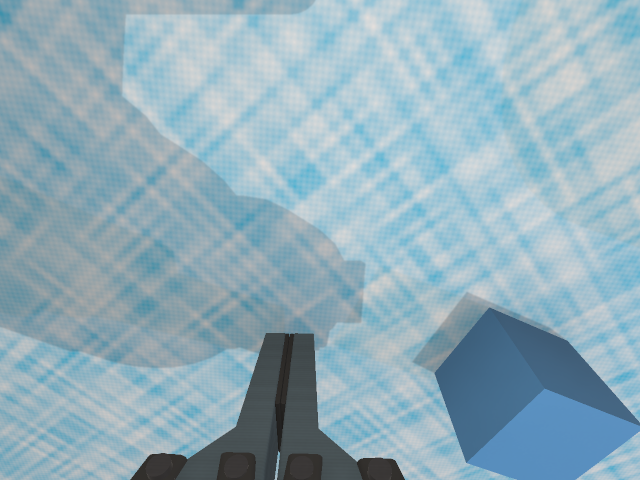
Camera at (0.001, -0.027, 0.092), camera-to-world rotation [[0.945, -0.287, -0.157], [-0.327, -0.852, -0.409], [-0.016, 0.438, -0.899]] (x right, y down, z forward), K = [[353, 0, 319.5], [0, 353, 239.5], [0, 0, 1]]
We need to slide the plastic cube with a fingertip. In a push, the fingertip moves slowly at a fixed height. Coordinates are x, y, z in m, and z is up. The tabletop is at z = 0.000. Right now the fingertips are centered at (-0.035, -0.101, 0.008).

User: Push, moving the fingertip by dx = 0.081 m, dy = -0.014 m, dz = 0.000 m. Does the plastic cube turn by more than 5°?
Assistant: Yes
